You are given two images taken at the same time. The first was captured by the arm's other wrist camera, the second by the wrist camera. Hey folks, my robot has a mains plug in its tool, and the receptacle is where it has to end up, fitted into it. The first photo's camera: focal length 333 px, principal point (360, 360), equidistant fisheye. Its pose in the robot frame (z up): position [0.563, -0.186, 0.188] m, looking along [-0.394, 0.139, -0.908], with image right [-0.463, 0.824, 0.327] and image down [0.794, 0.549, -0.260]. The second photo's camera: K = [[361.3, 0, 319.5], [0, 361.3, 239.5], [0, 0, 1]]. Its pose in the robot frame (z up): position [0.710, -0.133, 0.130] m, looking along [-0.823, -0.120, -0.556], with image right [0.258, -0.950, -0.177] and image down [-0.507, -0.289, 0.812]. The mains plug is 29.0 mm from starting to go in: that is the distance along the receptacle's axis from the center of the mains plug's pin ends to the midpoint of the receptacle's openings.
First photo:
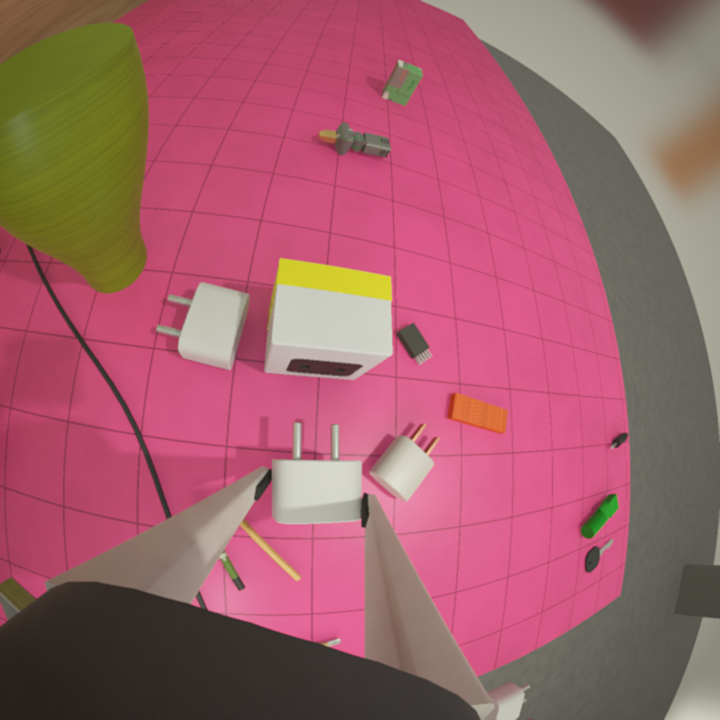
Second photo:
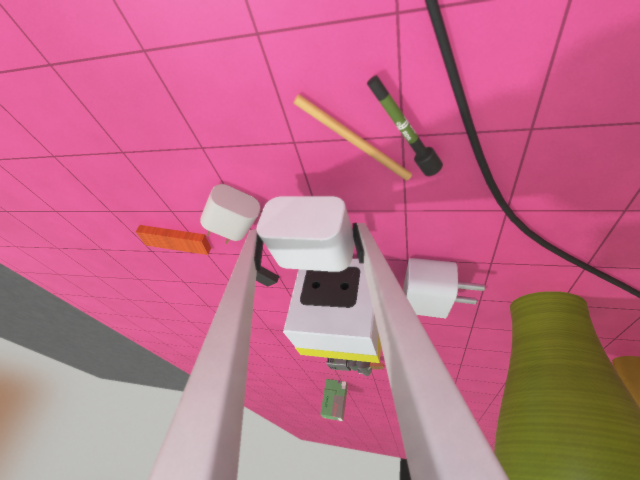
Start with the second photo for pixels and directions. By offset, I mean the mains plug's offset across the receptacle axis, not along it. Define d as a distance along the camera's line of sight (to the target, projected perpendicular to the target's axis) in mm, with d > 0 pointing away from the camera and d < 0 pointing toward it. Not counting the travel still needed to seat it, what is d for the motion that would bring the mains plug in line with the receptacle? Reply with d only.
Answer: 5.2
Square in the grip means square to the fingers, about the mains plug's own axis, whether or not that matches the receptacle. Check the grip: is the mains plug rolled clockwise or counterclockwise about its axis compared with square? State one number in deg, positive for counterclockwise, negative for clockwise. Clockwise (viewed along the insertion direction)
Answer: -17
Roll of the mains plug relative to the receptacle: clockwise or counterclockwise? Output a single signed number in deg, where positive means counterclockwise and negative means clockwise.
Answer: -2
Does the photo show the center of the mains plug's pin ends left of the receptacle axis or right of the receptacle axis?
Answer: right
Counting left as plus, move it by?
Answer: 1.0 mm
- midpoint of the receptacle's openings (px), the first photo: (322, 368)
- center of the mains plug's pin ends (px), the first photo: (316, 423)
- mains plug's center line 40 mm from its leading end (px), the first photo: (316, 505)
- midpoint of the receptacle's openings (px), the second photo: (330, 285)
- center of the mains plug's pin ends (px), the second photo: (323, 267)
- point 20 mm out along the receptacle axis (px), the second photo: (322, 269)
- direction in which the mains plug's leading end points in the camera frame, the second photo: [0.25, 0.56, 0.79]
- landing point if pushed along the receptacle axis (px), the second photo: (334, 291)
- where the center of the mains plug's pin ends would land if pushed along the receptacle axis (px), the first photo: (318, 366)
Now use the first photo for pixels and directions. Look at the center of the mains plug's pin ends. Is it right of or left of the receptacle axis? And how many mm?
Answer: left, 2.5 mm
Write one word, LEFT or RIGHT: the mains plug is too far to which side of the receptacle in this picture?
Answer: LEFT
